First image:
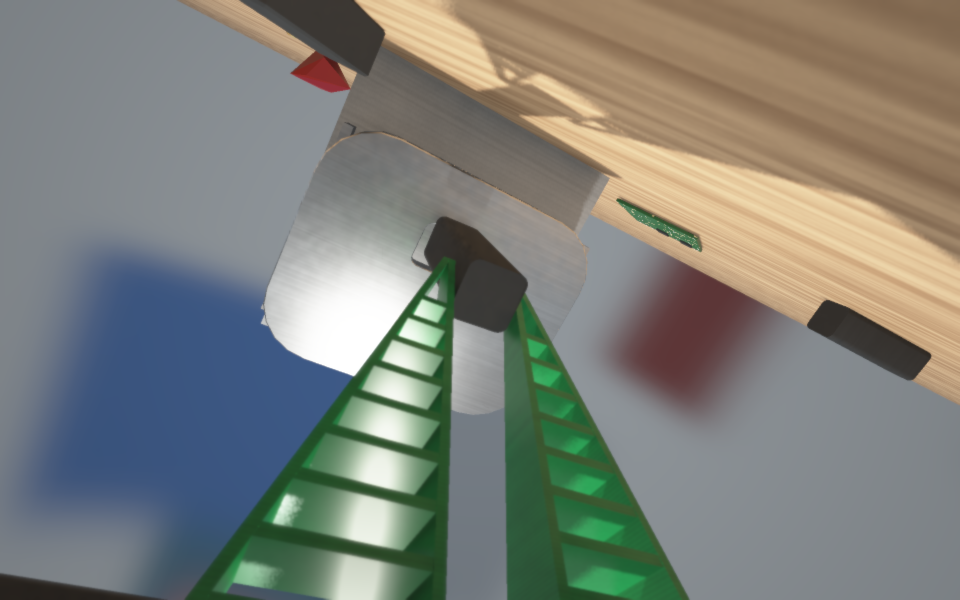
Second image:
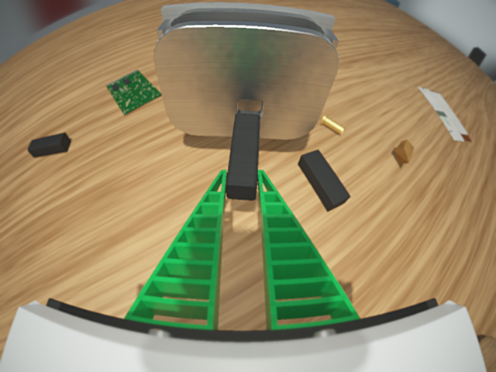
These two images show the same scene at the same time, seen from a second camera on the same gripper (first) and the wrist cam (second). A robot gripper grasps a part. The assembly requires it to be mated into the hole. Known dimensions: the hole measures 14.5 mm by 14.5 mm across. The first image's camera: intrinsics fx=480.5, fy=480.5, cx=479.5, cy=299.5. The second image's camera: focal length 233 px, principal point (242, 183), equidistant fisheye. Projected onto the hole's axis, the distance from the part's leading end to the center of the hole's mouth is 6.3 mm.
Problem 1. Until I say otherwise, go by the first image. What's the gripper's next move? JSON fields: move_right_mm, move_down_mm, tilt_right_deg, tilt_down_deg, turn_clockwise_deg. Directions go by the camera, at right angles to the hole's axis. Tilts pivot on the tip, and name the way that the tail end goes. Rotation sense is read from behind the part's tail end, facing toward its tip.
{"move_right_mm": -3.1, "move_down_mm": 3.6, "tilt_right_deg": -3, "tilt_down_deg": -1, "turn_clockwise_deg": 3}
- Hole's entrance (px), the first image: (439, 251)
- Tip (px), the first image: (452, 244)
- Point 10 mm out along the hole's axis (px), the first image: (443, 259)
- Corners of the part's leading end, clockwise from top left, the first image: (439, 213), (482, 231), (463, 273), (421, 257)
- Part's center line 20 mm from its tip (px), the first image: (465, 263)
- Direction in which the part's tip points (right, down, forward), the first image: [-0.23, -0.35, 0.91]
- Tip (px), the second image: (247, 122)
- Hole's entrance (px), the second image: (249, 109)
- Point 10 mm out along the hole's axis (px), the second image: (250, 121)
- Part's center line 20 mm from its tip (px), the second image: (245, 149)
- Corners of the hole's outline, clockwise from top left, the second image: (237, 99), (263, 100), (261, 118), (237, 117)
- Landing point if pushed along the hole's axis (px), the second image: (247, 115)
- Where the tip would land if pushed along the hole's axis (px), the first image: (449, 239)

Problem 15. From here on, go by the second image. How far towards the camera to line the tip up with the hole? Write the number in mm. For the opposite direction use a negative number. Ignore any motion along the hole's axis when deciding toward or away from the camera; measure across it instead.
4.5

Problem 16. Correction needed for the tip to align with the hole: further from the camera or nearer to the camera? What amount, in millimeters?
4.5 mm nearer
